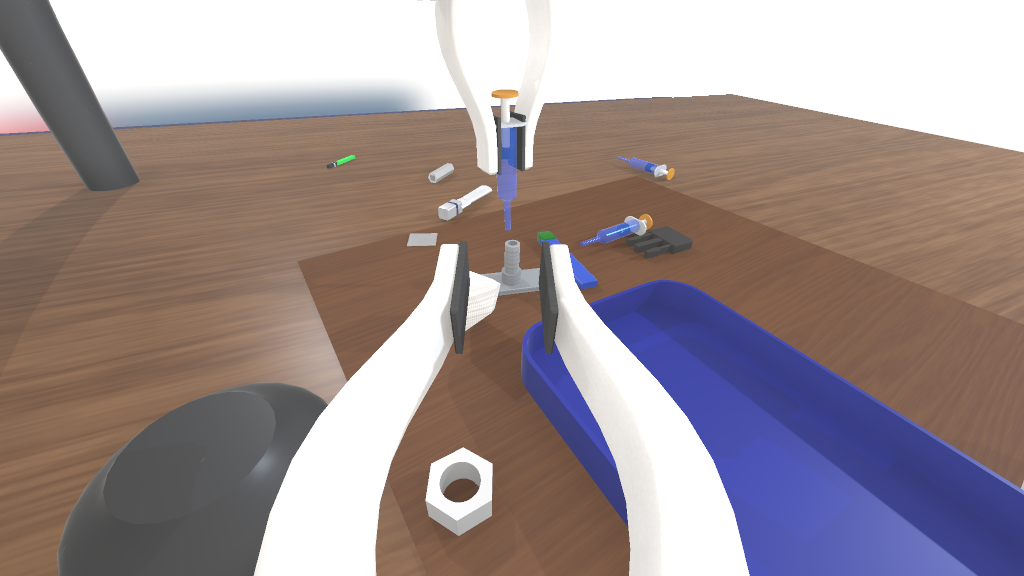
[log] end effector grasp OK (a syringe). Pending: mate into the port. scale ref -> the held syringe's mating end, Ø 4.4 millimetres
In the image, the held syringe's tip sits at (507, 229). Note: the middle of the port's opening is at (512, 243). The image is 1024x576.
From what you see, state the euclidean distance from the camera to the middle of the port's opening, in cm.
26.9 cm
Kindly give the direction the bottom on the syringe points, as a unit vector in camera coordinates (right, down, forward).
[0.02, 0.78, 0.63]
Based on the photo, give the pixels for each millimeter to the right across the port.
1.4
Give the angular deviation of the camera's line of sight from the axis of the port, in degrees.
61.2 degrees
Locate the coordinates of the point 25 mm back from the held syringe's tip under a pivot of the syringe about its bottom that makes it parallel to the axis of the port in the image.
(508, 194)
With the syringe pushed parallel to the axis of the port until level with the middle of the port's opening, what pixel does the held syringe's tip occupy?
(507, 243)
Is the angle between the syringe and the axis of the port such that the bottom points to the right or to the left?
Right
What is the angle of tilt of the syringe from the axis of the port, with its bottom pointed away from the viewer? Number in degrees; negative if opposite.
3.0
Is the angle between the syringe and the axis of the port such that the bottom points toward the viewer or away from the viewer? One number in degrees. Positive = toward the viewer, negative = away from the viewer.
-3.0
